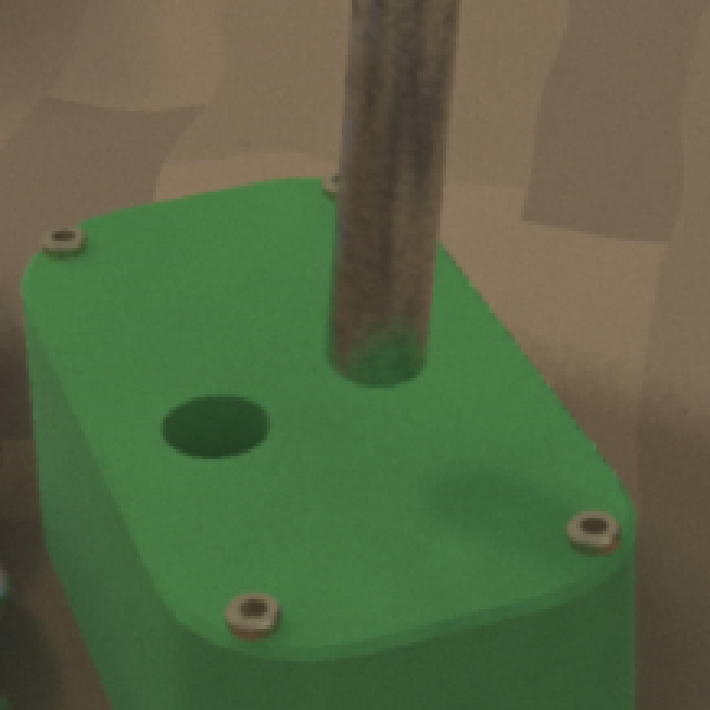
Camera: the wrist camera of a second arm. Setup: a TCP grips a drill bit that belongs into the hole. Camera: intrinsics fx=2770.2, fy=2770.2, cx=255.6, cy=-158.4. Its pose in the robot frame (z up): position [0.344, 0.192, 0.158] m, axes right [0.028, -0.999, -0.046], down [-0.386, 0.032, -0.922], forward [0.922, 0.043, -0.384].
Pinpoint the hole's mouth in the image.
x=216, y=426

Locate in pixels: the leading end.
x=374, y=363

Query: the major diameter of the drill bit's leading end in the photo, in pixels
82

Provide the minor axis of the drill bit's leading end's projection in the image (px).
47

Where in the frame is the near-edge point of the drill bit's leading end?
x=376, y=388

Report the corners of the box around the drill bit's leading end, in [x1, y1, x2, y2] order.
[334, 340, 415, 388]

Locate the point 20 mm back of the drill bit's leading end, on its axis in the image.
x=394, y=146

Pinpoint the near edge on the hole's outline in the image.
x=216, y=458

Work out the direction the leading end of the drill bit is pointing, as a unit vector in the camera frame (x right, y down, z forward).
[-0.06, 0.91, 0.41]

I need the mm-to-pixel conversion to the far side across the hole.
7.1

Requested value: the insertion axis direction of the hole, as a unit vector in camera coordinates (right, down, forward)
[0.05, 0.92, 0.38]

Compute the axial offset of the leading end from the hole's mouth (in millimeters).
8.2

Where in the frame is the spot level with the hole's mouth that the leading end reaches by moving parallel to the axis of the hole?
x=377, y=451

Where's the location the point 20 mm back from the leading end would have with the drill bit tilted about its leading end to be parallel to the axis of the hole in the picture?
x=367, y=141

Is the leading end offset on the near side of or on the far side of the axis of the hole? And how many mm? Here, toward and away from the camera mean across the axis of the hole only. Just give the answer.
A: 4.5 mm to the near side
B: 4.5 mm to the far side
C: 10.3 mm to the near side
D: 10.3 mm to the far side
A

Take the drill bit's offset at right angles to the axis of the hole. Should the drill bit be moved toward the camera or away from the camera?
away from the camera

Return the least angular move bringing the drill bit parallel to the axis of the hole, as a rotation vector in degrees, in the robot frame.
[-6, 2, 0]

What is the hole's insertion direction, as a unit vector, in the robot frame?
[0.00, 0.00, -1.00]

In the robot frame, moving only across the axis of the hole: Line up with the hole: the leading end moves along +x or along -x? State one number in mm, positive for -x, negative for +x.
-3.9

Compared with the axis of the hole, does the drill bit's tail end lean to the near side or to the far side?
near side

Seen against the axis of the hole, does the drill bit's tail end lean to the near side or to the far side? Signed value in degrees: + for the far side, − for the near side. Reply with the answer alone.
-2

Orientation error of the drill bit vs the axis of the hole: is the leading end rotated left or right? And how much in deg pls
6° left

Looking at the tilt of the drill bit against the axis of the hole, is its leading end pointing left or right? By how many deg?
6° left

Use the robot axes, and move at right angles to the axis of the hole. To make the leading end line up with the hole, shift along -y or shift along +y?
+y
